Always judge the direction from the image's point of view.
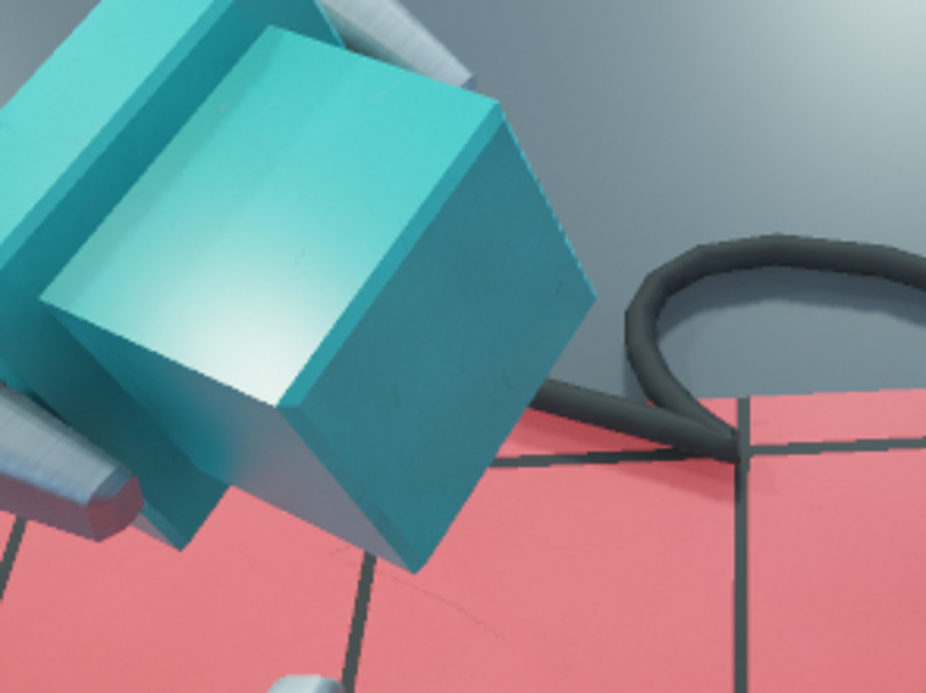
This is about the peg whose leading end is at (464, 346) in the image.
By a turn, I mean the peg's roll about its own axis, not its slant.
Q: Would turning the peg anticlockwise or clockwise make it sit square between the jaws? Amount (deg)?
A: clockwise, 8°
